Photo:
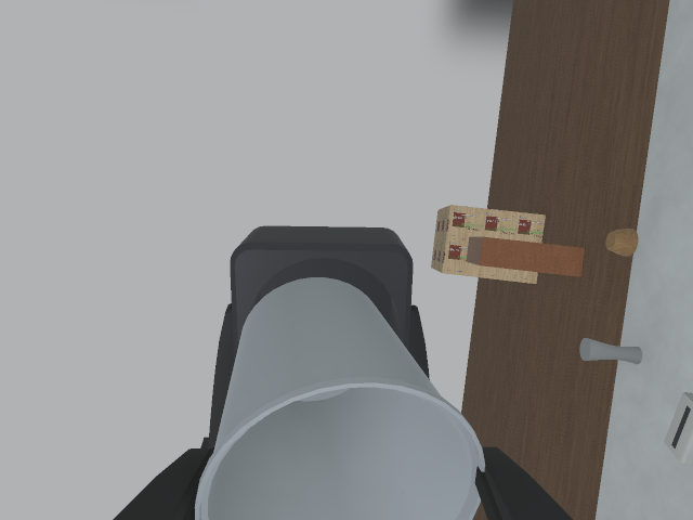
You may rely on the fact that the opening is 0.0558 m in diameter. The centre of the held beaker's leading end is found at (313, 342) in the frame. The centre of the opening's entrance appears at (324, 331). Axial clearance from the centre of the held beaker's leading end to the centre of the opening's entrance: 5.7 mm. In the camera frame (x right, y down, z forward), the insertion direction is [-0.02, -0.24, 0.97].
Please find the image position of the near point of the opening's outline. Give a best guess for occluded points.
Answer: (330, 258)

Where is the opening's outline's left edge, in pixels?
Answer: (248, 325)

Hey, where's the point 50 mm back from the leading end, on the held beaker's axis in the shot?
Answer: (334, 444)

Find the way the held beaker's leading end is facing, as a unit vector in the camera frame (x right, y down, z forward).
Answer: [-0.17, -0.38, 0.91]

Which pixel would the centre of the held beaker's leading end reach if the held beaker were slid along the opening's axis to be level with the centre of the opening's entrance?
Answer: (314, 336)

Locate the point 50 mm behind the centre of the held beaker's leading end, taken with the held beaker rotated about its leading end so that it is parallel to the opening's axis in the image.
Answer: (305, 423)

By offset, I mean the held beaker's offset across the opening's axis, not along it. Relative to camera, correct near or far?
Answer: Near

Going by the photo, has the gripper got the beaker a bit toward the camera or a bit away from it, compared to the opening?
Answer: A bit away from the camera, 2.3 mm.

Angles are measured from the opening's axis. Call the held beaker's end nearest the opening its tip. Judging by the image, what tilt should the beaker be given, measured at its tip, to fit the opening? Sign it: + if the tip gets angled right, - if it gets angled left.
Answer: 9°

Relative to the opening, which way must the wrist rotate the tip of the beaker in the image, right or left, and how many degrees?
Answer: Right, 9 degrees

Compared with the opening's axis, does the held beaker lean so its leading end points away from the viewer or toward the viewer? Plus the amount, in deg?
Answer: Toward, 8°

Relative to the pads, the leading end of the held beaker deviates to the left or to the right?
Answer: Left

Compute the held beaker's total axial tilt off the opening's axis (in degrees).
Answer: 12°
